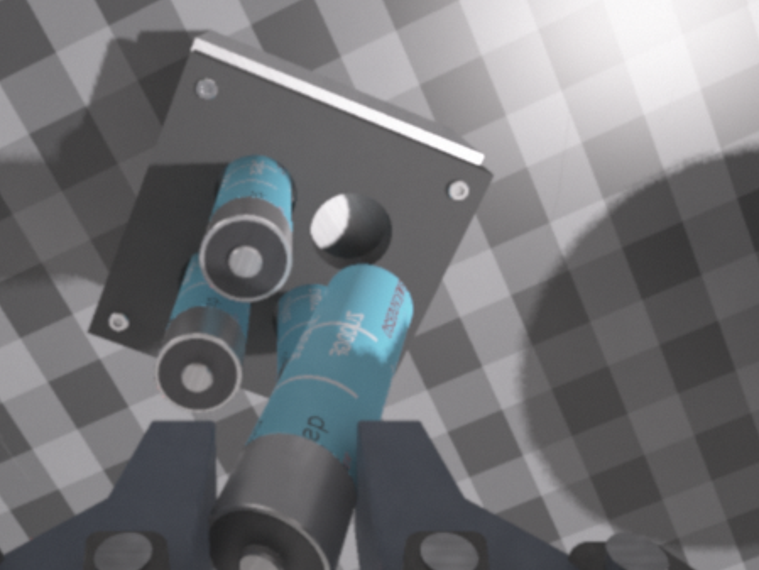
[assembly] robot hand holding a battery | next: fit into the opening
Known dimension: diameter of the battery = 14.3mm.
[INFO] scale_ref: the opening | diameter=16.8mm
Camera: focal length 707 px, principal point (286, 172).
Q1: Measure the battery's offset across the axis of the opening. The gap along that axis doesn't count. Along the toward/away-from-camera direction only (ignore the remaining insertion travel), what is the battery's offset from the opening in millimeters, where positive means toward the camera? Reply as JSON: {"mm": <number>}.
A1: {"mm": -1.2}
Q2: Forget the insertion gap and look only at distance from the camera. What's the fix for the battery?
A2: Move it toward the camera.
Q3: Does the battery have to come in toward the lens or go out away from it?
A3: in
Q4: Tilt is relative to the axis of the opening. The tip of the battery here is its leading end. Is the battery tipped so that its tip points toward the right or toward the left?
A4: Its tip points toward the right.
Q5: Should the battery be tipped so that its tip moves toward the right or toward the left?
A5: Its tip should move toward the left.
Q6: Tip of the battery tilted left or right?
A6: Right
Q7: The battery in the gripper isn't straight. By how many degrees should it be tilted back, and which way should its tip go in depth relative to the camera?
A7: 3.0°, tip away from the camera
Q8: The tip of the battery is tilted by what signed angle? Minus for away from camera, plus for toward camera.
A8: +3.0°
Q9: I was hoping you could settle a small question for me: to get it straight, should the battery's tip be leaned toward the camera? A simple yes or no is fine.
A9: No
